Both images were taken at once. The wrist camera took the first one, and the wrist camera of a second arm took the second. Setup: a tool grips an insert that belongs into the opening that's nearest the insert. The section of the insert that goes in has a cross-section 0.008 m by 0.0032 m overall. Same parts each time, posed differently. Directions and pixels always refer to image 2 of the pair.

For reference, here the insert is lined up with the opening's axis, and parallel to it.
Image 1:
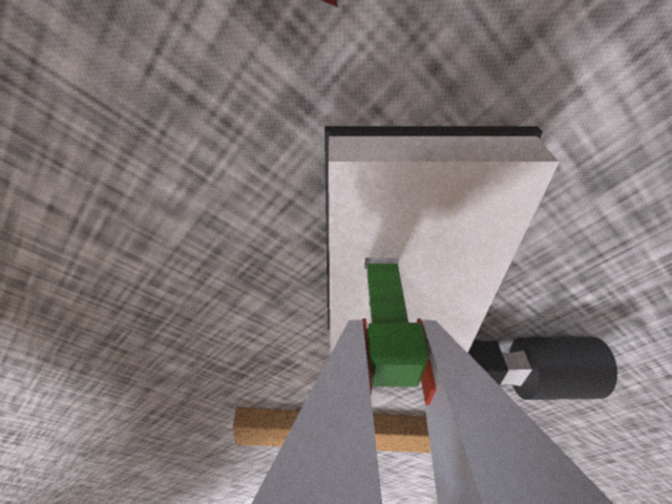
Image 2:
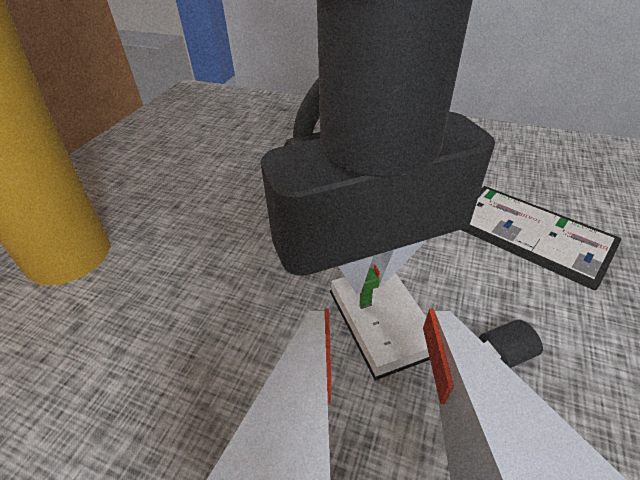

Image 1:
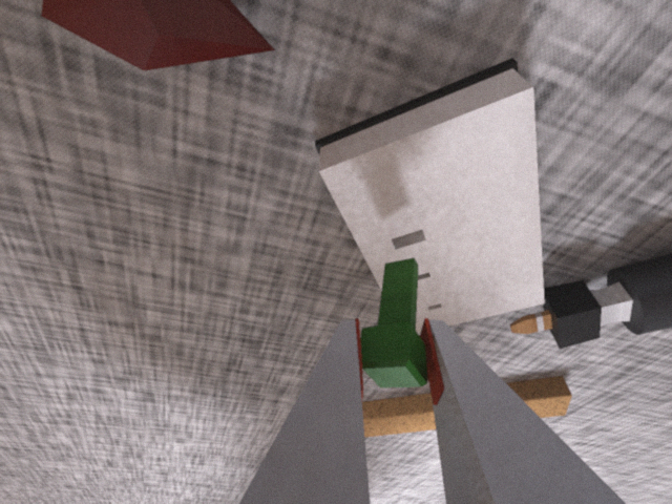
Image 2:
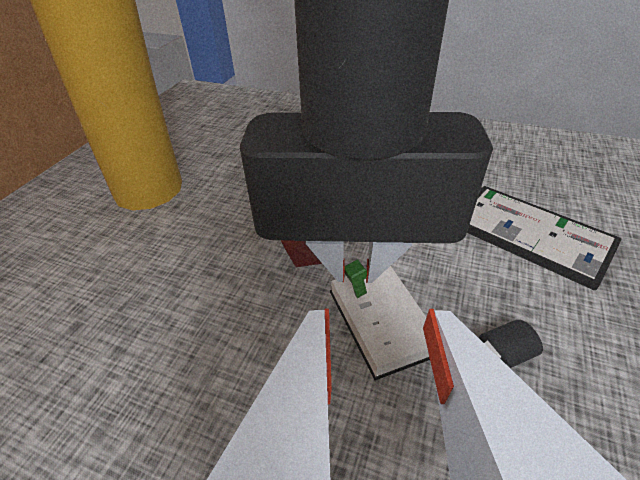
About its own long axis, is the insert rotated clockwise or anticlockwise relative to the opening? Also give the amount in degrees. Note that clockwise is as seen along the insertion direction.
5° anticlockwise

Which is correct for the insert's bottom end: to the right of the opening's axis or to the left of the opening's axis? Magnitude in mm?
3.6 mm left

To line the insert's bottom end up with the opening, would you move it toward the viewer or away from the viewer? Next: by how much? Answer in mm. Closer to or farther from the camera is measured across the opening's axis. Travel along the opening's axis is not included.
0.7 mm toward

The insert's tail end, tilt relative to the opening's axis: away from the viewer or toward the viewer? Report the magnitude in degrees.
6° toward

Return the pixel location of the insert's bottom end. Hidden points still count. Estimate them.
(361, 294)

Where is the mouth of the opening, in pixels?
(365, 305)

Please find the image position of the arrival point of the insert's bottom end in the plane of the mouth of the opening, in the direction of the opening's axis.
(360, 303)

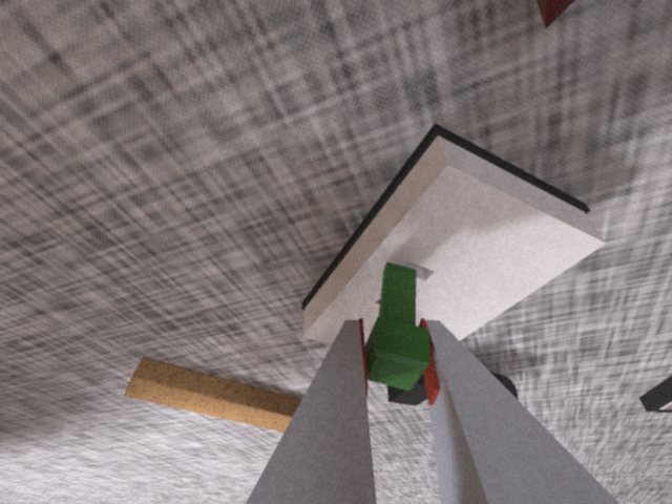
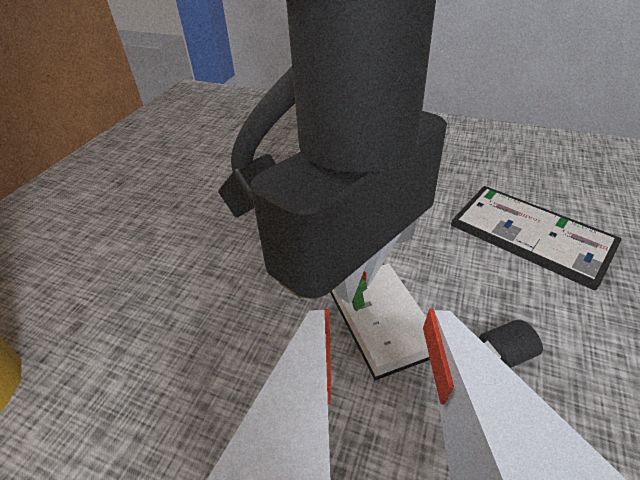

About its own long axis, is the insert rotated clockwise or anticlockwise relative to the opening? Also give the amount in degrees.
16° anticlockwise

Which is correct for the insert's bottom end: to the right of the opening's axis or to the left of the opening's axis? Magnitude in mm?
4.2 mm left

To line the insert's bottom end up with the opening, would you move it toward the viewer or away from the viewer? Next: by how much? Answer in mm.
2.9 mm away

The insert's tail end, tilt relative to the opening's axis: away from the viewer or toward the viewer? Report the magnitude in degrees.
5° toward

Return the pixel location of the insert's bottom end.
(359, 306)

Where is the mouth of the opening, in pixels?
(365, 305)

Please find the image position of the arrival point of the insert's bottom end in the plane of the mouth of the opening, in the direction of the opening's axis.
(359, 307)

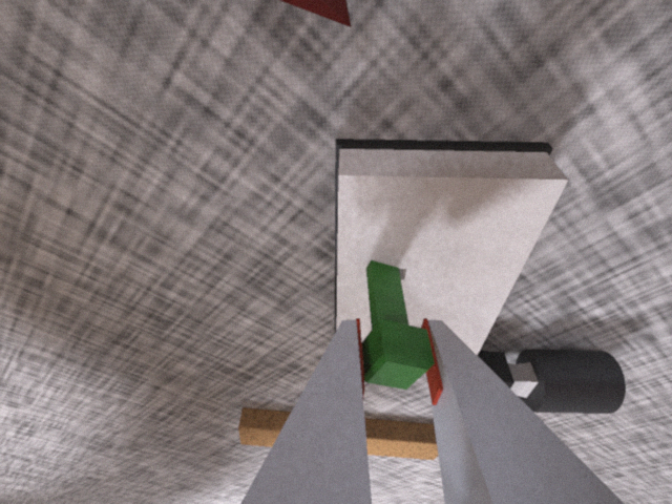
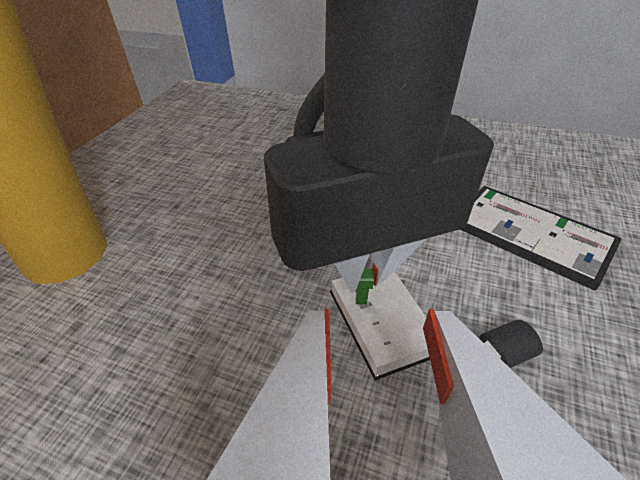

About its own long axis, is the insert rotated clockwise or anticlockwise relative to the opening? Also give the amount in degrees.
20° clockwise

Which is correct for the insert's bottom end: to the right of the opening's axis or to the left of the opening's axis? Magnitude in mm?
3.2 mm left

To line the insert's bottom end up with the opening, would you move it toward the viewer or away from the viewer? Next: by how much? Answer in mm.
1.5 mm toward

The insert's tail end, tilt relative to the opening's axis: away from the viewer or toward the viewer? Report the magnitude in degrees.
1° away

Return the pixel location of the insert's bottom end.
(361, 302)

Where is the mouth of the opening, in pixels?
(365, 305)

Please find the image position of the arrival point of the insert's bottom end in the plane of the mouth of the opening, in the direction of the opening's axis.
(361, 302)

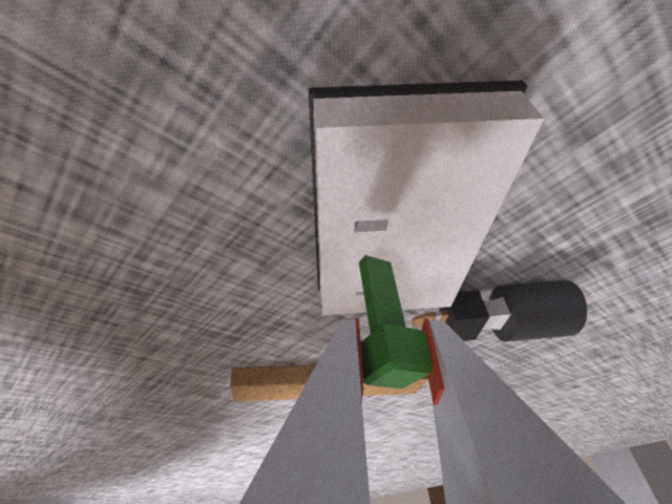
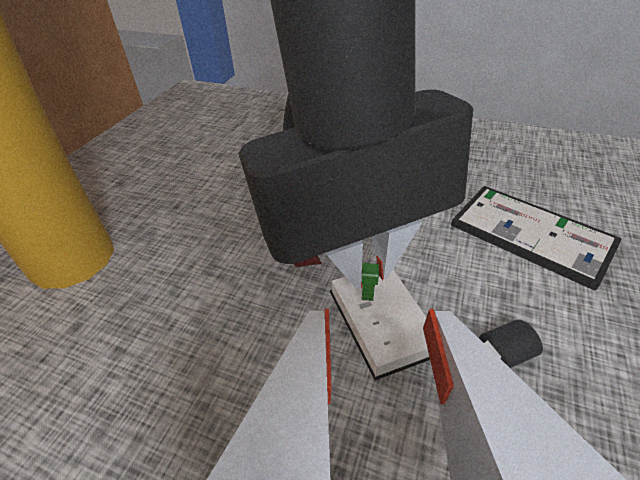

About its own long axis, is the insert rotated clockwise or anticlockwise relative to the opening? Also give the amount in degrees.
27° clockwise

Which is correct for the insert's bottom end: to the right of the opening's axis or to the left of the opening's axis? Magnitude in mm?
1.0 mm right

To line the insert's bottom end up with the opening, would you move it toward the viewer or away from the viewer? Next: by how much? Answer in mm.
2.4 mm away

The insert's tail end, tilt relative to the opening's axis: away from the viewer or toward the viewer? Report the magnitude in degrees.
0°

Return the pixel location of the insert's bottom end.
(367, 298)

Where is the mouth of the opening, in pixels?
(365, 305)

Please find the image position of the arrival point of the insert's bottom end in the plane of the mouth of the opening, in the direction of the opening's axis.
(366, 307)

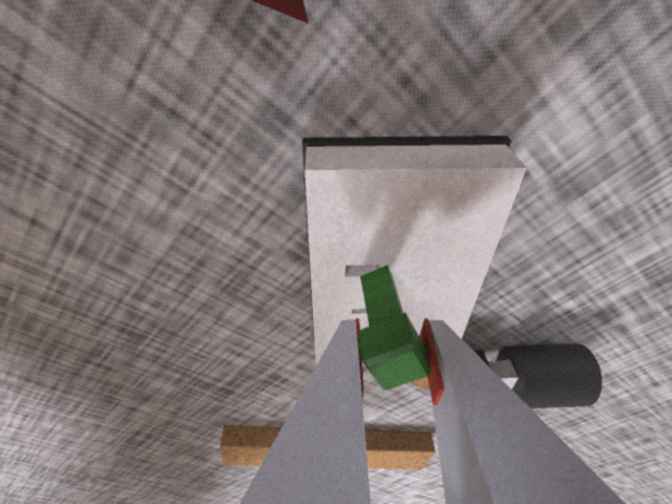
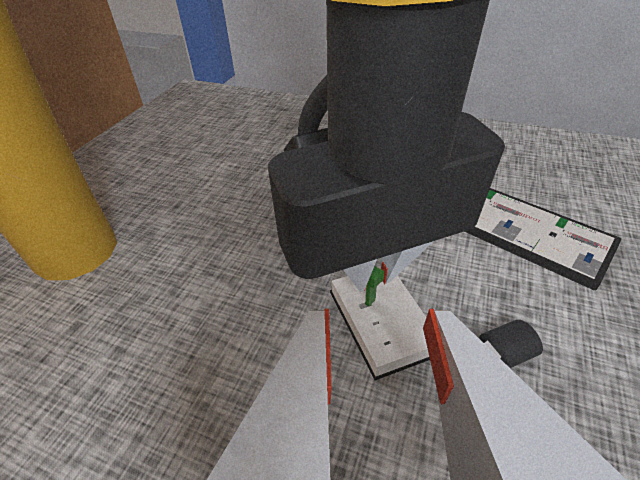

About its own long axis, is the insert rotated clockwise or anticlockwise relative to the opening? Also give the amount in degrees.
27° anticlockwise

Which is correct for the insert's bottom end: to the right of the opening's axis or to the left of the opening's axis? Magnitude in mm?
3.2 mm right

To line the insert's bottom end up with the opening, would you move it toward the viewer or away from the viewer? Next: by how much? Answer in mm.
1.7 mm toward

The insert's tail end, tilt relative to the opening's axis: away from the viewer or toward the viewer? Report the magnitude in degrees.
5° away

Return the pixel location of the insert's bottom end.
(370, 302)

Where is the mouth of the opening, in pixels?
(365, 305)

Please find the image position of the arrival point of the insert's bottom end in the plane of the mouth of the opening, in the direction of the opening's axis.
(370, 303)
